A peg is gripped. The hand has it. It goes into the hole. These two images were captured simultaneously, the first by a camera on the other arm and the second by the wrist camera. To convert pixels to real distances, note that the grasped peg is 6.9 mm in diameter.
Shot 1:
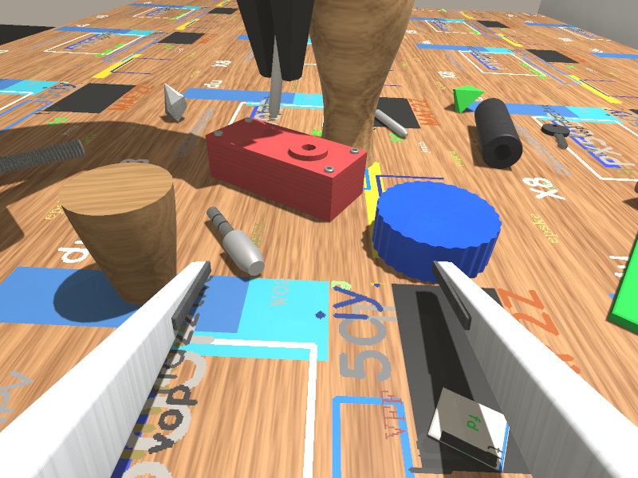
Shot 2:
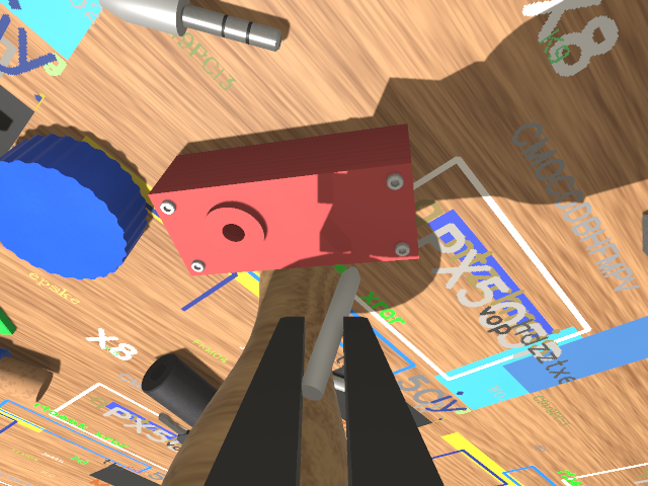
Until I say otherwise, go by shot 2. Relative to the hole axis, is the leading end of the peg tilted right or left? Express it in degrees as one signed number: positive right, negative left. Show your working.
Leading end at [353, 269]
50 mm back along its center line: [310, 392]
If it were straight, that would be at [344, 398]
The difference has a component of 33.0 px left
At about 3.7 px/mm, that's 33.0 / 3.7 = 8.9 mm
Its rear end leans asin(8.9 / 50) = 10° that way, so its leading end points right
Answer: 10
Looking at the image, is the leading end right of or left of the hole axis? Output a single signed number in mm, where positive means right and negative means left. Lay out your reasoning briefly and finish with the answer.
Leading end at [353, 269], hole at [233, 232]
Gap along the axis ≈ 2.4 mm
Pushed straight in, it lands at [353, 265]
Its miss has a component of 124.6 px right
Scale that way ≈ 2.83 px/mm
Offset = 124.6 / 2.83 = 44.0 mm
Answer: 44.0
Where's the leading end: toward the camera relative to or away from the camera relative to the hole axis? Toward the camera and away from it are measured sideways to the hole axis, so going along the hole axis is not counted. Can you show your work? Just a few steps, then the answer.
Shot 2: leading end at [353, 269], hole at [233, 232]
Shot 1: leading end at [273, 117], hole at [308, 147]
Let g be the gap along the axis, d the offset away from shot 2's camera, and s the offset to the right in shot 2
s ≈ 44.1 mm
In shot 2 it looks -3.9 mm out along the axis: 0.67 g + 0.72 d - 0.16 s = -3.9
In shot 1 it looks -22.6 mm across the axis (right is positive): 0.84 d - 0.55 s = -22.6
Solving: g = 2.6 mm, d = 2.0 mm
Answer: Away
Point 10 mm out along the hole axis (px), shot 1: [309, 130]
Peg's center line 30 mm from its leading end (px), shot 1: [277, 69]
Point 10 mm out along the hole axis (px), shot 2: [225, 251]
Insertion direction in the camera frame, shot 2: [0.10, -0.64, 0.76]
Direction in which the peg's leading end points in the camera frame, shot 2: [0.28, -0.62, 0.73]
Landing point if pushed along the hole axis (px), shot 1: [273, 120]
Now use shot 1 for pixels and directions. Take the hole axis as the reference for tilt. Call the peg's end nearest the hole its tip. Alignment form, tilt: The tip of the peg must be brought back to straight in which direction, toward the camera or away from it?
The tip must be brought back 8° toward the camera.
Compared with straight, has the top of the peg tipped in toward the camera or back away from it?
It has tipped 8 degrees in toward the camera.
